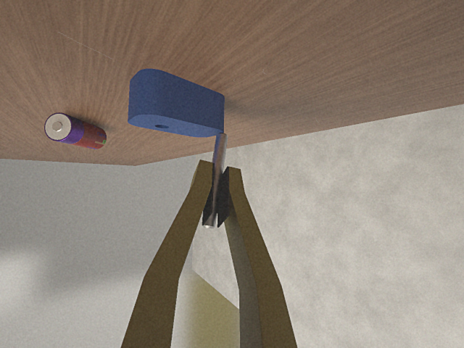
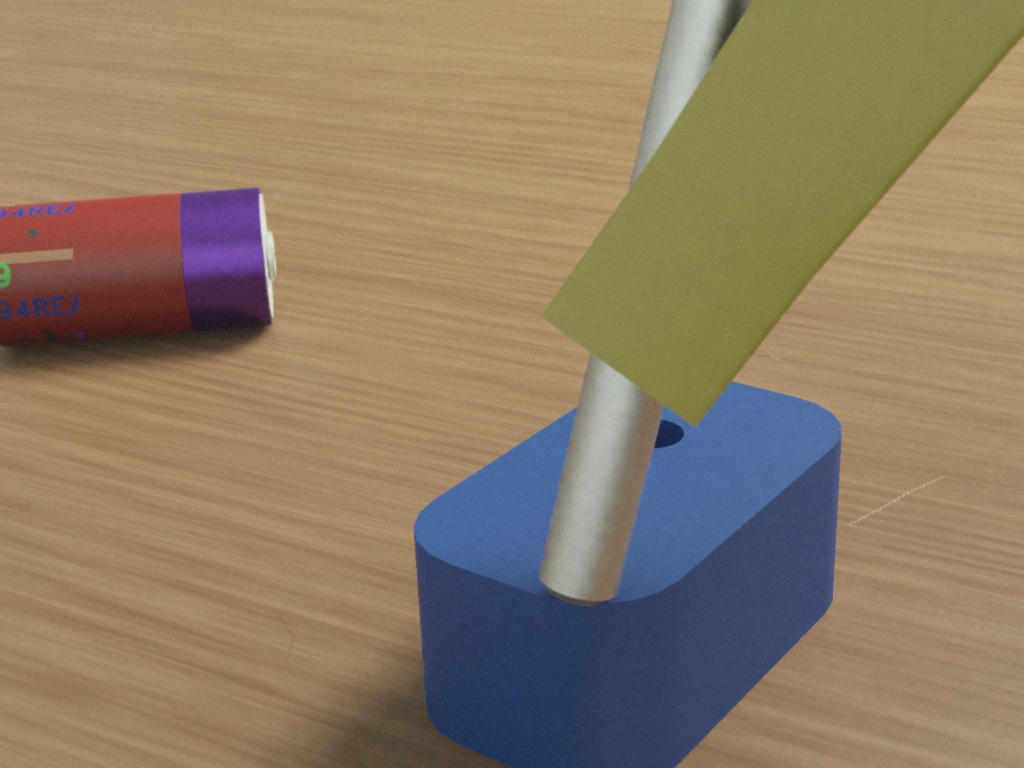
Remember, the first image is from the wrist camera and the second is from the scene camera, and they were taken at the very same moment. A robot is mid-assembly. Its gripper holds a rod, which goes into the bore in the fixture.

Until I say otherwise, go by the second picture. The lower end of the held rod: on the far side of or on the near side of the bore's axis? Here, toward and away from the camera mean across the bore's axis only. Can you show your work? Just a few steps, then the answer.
The second picture: tip at (575, 593), bore at (649, 433)
The first picture: tip at (222, 134), bore at (162, 126)
Let g be the gap along the axis, d the offset away from the second picture's camera, and s the offset to the right in the second picture
s ≈ -8.6 mm
In the second picture it looks -16.6 mm out along the axis: 0.9 g + 0.44 d + 0.01 s = -16.6
In the first picture it looks 40.3 mm across the axis (right is positive): -0.99 d - 0.16 s = 40.3
Solving: g = 0.9 mm, d = -39.3 mm
Answer: near side
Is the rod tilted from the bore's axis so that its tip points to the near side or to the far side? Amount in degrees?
near side, 9°
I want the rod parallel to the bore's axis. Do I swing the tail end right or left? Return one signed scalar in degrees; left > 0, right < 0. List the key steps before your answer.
Tip at (575, 593)
50 mm back along its center line: (690, 117)
If it were straight, that would be at (564, 120)
The difference has a component of 126.5 px right
At about 10.81 px/mm, that's 126.5 / 10.81 = 11.7 mm
Its tail end leans asin(11.7 / 50) = 14° that way, so its tip points left
Answer: +14
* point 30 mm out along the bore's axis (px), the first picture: (159, 174)
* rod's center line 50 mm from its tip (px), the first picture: (211, 206)
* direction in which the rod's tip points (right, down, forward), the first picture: [0.13, -0.94, 0.31]
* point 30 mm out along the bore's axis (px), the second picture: (649, 205)
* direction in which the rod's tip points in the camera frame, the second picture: [-0.21, 0.94, 0.28]
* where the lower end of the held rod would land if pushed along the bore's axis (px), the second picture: (575, 601)
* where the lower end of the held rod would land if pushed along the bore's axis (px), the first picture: (222, 133)
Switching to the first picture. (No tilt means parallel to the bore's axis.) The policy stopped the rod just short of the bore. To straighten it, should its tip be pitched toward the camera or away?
Its tip should be pitched toward the camera.
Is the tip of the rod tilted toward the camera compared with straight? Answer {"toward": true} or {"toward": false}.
{"toward": false}
